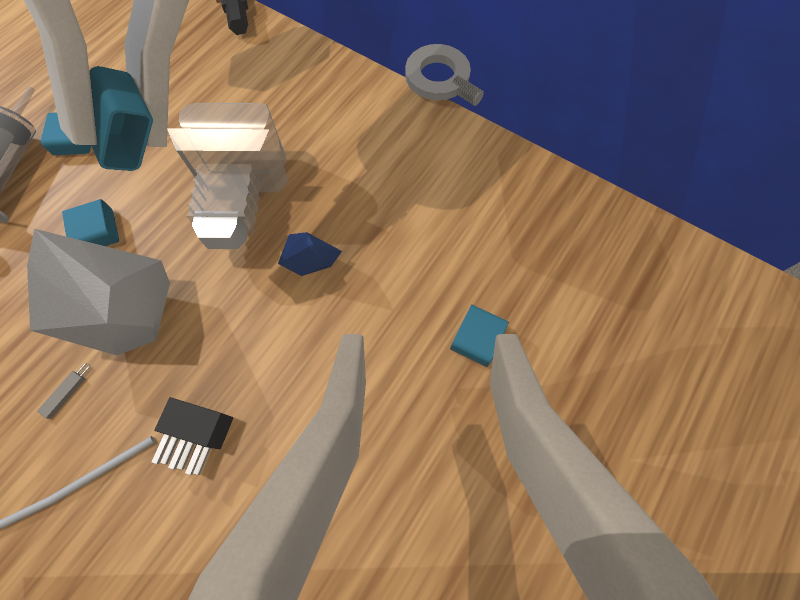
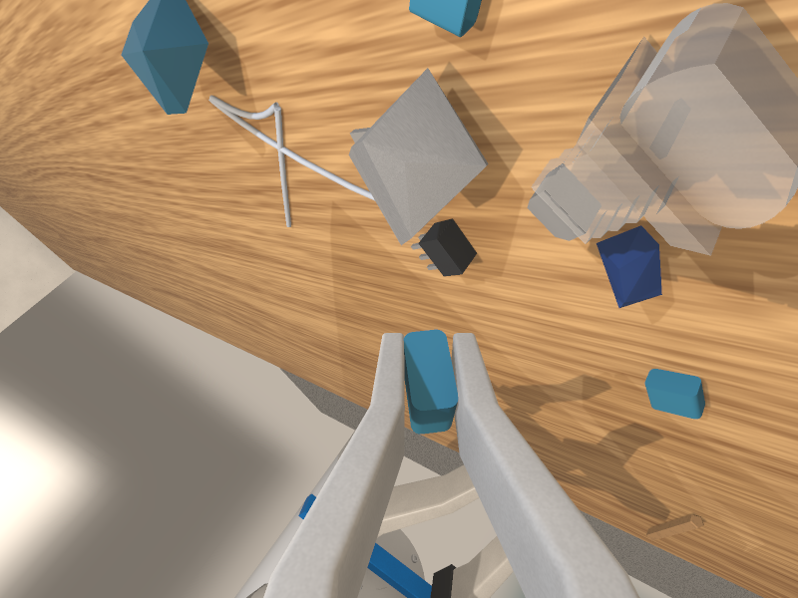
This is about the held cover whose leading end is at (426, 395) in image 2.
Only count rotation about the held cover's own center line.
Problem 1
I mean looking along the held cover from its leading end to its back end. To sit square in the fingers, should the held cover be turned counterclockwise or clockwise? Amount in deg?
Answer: 7° counterclockwise
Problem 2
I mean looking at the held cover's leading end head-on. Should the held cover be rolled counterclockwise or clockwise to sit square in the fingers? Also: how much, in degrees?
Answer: 7° counterclockwise
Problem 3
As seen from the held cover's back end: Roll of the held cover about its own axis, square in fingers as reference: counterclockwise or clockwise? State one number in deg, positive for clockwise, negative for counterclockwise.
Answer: -7
